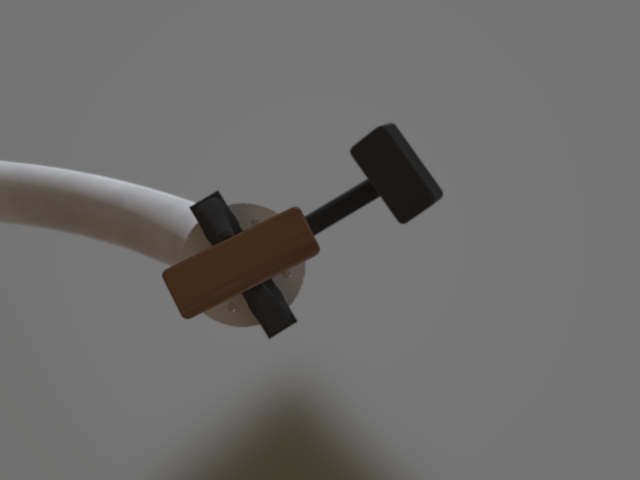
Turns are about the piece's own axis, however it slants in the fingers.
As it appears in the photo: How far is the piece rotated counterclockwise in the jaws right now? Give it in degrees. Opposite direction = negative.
-5
